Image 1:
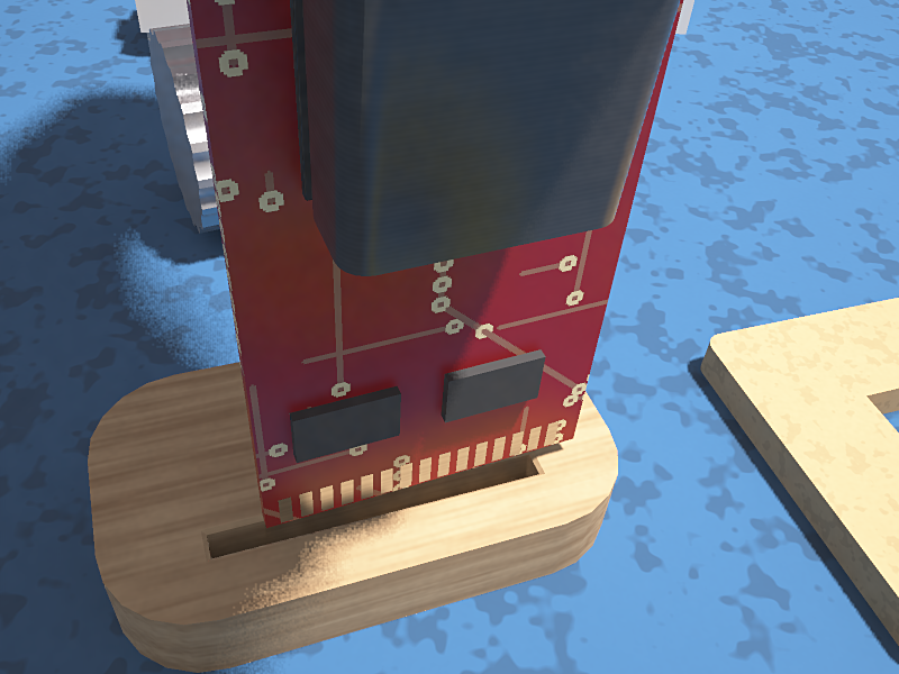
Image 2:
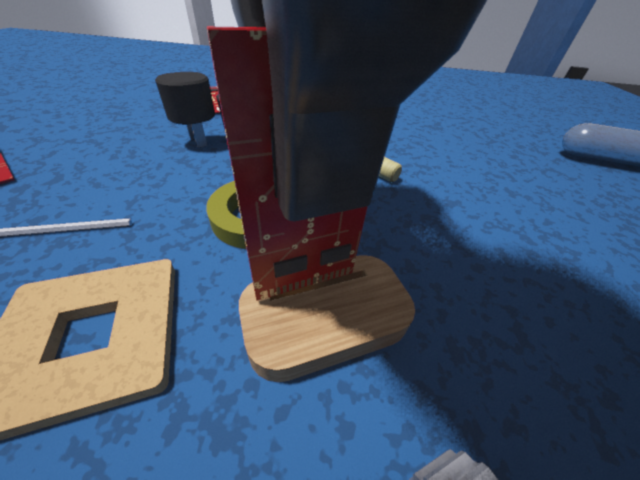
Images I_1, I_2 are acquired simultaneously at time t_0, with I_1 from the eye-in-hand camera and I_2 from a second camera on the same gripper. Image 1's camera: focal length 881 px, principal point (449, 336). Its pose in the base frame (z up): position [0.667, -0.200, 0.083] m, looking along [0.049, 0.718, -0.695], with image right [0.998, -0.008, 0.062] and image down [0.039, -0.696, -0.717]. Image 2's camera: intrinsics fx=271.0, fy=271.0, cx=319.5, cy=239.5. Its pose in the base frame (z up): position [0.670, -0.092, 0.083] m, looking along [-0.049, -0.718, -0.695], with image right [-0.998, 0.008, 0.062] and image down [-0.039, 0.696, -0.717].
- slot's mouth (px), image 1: (380, 500)
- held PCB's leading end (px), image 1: (425, 476)
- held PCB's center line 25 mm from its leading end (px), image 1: (439, 289)
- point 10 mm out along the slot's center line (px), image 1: (381, 437)
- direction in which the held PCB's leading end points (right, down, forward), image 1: [-0.06, 0.72, 0.69]
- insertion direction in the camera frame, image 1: [-0.06, 0.72, 0.69]
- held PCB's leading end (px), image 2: (306, 284)
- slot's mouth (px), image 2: (319, 283)
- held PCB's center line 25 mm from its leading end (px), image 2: (308, 227)
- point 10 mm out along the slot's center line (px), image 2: (321, 264)
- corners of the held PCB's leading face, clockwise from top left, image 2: (255, 297), (350, 269), (352, 273), (256, 301)
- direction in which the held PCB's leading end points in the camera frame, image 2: [-0.06, 0.72, 0.69]
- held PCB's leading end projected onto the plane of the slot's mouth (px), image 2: (306, 287)
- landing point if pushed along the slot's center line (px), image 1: (425, 486)
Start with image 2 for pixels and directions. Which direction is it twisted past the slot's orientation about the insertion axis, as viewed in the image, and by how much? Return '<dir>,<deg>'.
counterclockwise,3
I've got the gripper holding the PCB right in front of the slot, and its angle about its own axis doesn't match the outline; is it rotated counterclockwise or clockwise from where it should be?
It's rotated 3° counterclockwise from where it should be.
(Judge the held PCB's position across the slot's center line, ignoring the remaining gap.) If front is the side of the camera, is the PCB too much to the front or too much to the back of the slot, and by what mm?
Too much to the front, 2.1 mm.
